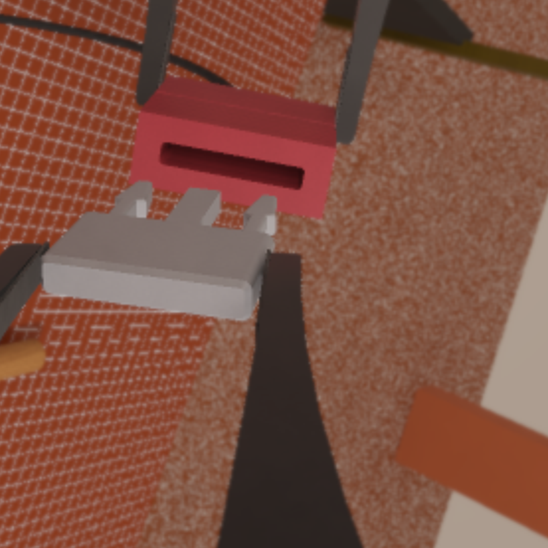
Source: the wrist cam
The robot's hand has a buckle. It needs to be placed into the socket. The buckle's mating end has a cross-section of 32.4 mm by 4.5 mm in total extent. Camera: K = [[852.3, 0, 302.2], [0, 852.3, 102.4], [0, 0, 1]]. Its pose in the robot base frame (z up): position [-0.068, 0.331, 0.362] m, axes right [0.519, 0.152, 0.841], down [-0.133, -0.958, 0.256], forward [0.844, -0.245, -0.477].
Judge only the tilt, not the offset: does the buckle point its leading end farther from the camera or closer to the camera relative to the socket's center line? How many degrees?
closer, 7 degrees

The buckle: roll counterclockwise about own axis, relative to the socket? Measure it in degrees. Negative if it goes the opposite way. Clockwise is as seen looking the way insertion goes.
+8

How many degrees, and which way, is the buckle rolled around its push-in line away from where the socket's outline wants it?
8° counterclockwise.

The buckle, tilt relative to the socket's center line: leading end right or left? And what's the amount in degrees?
right, 7 degrees

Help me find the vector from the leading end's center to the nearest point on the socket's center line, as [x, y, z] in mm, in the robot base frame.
[1.4, -0.6, 2.5]

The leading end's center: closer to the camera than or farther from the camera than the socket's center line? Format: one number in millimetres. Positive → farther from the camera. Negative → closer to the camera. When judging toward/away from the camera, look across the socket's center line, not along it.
0.0

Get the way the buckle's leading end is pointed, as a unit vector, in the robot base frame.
[0.92, 0.09, -0.37]
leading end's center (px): (205, 198)
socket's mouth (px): (231, 166)
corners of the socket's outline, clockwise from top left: (161, 141), (305, 168), (301, 190), (158, 163)
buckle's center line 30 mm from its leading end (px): (154, 271)
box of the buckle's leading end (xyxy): [137, 180, 276, 216]
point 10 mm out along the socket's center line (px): (226, 180)
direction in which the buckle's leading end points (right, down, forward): [0.18, -0.31, 0.93]
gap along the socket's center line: 23.7 mm
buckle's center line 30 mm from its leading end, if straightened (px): (181, 261)
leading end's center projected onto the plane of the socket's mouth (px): (219, 161)
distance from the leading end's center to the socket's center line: 2.9 mm
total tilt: 10 degrees
